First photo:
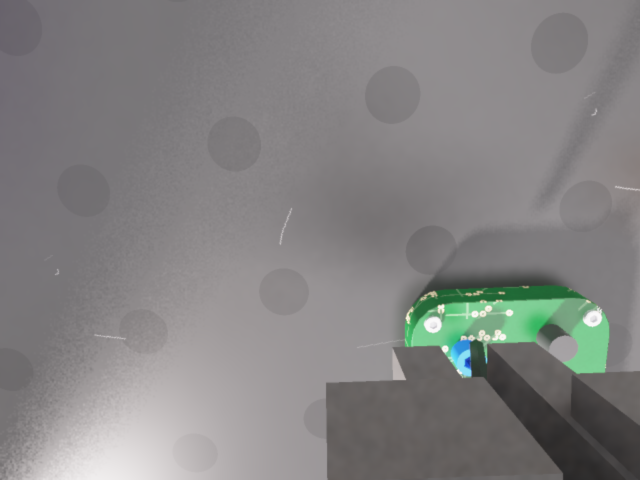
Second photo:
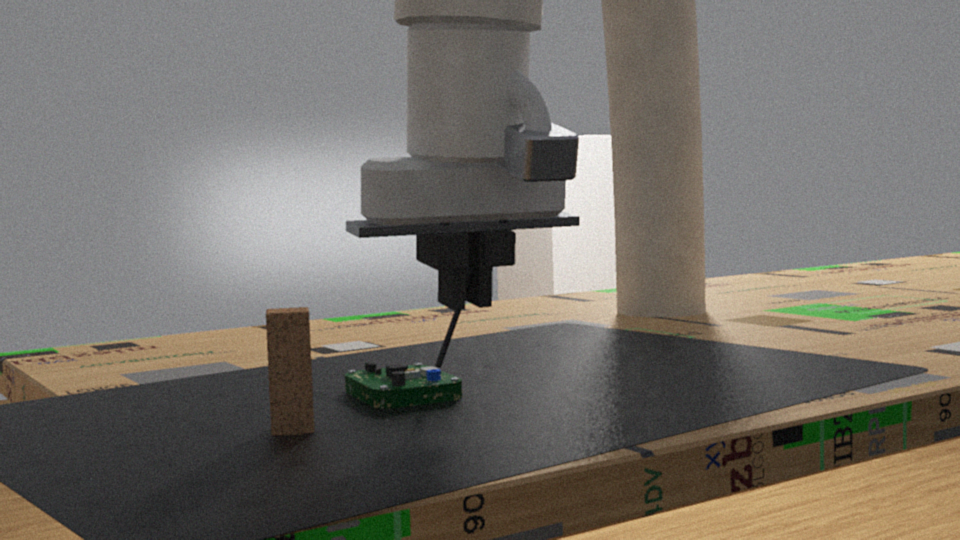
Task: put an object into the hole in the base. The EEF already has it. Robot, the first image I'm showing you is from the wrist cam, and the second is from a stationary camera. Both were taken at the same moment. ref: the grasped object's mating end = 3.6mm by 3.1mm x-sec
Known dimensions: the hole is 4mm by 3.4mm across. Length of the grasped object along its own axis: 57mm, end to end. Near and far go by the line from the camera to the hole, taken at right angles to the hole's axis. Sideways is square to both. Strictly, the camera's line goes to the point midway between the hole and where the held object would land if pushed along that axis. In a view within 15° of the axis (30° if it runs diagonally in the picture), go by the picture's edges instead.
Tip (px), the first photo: (476, 345)
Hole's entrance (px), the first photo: (471, 362)
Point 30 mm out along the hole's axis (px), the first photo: (522, 441)
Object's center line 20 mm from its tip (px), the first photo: (478, 368)
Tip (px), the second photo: (437, 367)
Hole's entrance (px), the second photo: (433, 370)
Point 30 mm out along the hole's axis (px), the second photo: (431, 317)
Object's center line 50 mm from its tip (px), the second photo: (467, 283)
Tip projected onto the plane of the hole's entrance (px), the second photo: (437, 371)
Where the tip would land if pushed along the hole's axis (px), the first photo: (472, 340)
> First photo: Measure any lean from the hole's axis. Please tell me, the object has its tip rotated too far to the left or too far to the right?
Too far to the right.
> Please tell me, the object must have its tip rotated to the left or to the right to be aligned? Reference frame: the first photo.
To the left.
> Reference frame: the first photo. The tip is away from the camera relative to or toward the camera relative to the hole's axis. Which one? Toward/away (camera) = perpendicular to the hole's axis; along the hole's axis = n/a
Toward
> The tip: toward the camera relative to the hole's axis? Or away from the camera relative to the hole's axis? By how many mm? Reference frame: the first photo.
Toward, 5.2 mm
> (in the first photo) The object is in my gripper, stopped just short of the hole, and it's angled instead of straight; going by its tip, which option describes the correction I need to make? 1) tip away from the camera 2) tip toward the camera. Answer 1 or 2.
2
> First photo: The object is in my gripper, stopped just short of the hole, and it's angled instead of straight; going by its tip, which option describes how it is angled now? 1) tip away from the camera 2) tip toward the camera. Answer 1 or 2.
1
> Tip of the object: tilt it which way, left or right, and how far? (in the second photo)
21° to the right
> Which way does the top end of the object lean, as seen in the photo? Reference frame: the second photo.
Right
